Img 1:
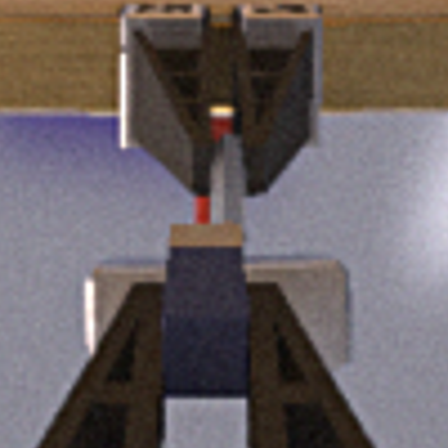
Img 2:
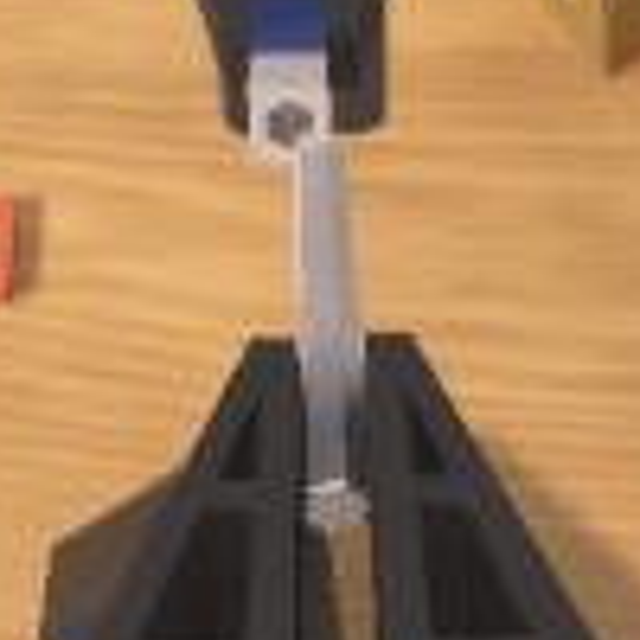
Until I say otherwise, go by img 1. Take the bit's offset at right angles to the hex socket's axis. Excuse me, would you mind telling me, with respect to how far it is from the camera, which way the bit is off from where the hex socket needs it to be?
Too far from the camera
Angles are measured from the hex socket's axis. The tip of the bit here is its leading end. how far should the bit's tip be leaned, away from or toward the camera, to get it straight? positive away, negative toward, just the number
+1.5°
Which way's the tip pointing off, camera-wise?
Toward the camera.
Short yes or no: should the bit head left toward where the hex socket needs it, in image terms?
Yes
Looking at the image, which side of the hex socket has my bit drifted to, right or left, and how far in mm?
Right, 3 mm
